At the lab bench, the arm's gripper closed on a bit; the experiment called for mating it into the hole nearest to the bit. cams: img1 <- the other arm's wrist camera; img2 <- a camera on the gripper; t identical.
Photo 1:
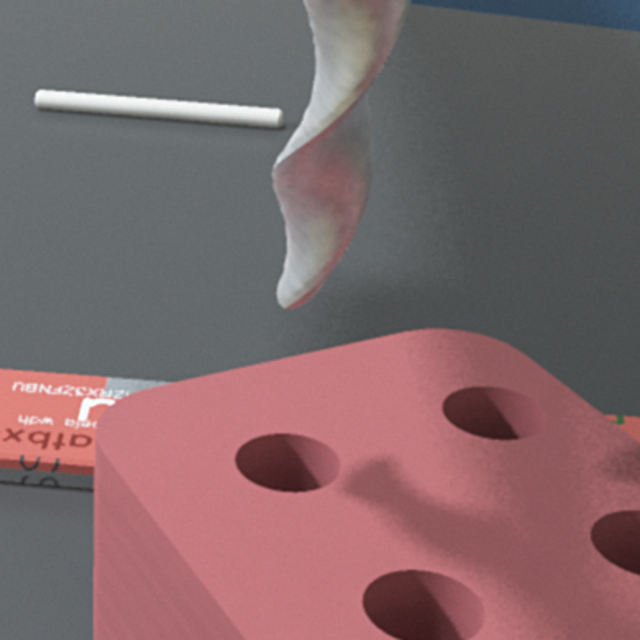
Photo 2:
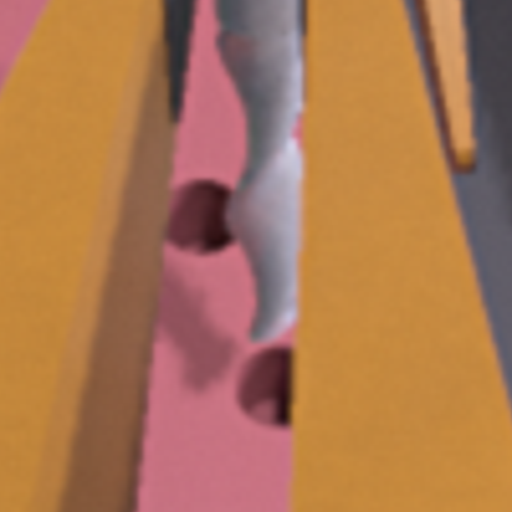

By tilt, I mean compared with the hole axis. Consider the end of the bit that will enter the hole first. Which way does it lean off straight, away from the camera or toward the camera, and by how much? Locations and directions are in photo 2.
Toward the camera, 21.3°

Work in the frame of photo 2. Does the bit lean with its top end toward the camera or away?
away
